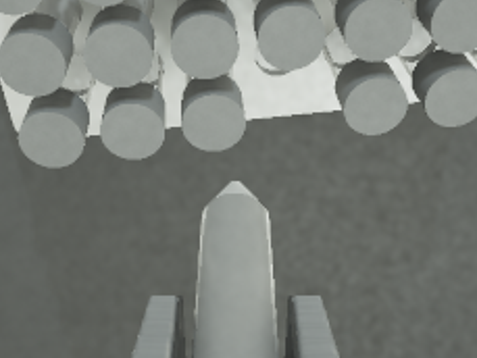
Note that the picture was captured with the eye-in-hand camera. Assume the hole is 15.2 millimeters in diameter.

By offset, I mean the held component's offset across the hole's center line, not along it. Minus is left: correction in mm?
18 mm
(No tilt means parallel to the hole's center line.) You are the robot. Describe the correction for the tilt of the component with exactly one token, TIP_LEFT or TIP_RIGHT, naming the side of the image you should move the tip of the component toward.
TIP_LEFT
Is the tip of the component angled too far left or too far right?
Too far right
